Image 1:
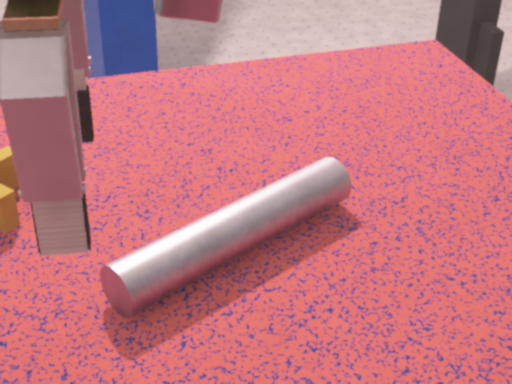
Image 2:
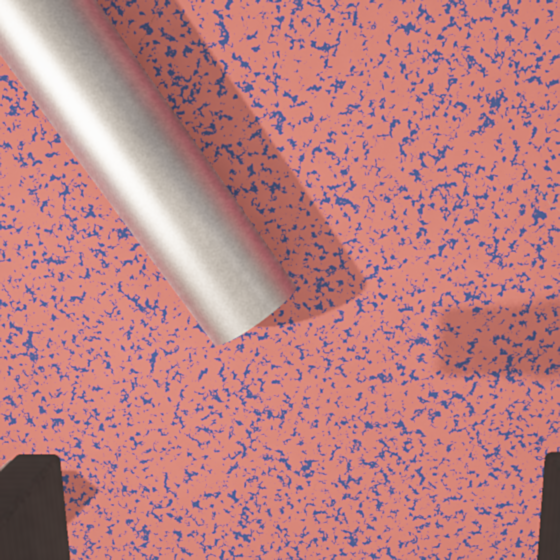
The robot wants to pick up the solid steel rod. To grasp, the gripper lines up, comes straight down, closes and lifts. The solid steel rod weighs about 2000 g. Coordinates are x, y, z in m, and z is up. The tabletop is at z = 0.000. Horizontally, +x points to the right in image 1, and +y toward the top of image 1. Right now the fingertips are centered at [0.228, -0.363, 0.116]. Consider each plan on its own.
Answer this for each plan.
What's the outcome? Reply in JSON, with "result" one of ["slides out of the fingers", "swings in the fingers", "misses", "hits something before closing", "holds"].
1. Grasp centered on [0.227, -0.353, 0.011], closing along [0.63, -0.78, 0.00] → {"result": "misses"}
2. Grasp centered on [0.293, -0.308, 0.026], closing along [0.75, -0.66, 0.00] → {"result": "slides out of the fingers"}
